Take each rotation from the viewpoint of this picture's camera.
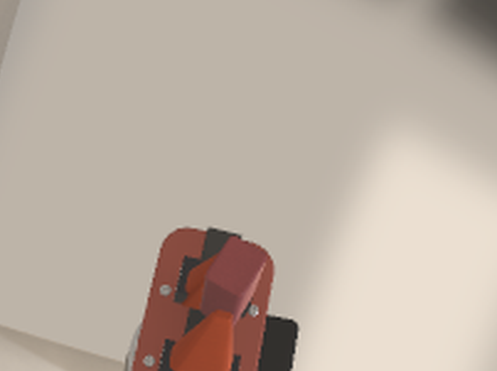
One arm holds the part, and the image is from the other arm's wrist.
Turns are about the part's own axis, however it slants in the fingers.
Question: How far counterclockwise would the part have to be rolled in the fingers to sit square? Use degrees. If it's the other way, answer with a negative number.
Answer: 19
